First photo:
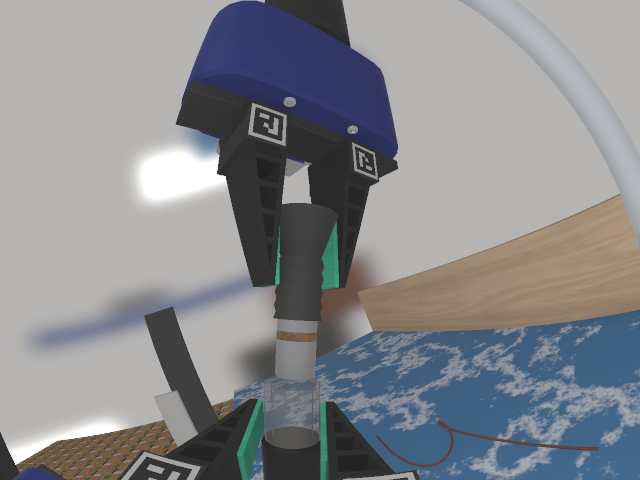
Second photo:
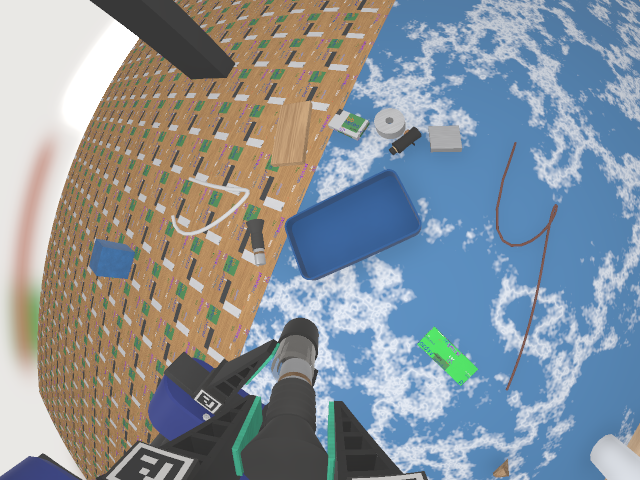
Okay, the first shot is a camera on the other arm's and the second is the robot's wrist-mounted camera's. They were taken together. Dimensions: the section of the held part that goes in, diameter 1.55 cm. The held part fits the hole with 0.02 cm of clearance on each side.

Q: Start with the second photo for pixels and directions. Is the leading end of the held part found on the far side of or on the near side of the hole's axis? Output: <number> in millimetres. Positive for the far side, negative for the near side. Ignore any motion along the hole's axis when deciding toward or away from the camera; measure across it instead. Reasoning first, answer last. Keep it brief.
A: The second photo: leading end at [296, 370], hole at [292, 370]
The first photo: leading end at [294, 375], hole at [291, 383]
Let g be the gap along the axis, d the offset away from the second photo's camera, and s the offset to the right in the second photo
s ≈ 1.9 mm
In the second photo it looks -0.2 mm out along the axis: 0.48 g + 0.88 d - 0.01 s = -0.2
In the first photo it looks 3.1 mm out along the axis: 0.97 g - 0.24 d + 0.09 s = 3.1
Solving: g = 2.6 mm, d = -1.6 mm
Answer: -1.6
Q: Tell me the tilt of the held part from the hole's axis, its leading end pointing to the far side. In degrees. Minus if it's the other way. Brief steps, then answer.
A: If it were straight, the held part would be seen about 28° from end-on
It's seen about 30° from end-on
Its rear end leans 30 - 28 = 2° to the far side, so its leading end points to the near side
Answer: -2
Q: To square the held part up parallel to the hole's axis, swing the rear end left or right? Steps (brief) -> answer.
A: Leading end at [296, 370]
50 mm back along its center line: [288, 438]
If it were straight, that would be at [283, 435]
The difference has a component of 5.9 px right
At about 2.97 px/mm, that's 5.9 / 2.97 = 2.0 mm
Its rear end leans asin(2.0 / 50) = 2° that way, so its leading end points left
Answer: Left
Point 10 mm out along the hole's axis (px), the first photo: [291, 358]
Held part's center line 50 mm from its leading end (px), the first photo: [301, 249]
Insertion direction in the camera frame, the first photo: [0.00, 0.97, -0.25]
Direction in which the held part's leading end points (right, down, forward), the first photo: [-0.05, 0.97, -0.25]
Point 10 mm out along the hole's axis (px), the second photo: [290, 379]
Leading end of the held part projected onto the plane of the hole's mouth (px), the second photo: [296, 368]
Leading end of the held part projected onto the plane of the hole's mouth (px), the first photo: [294, 381]
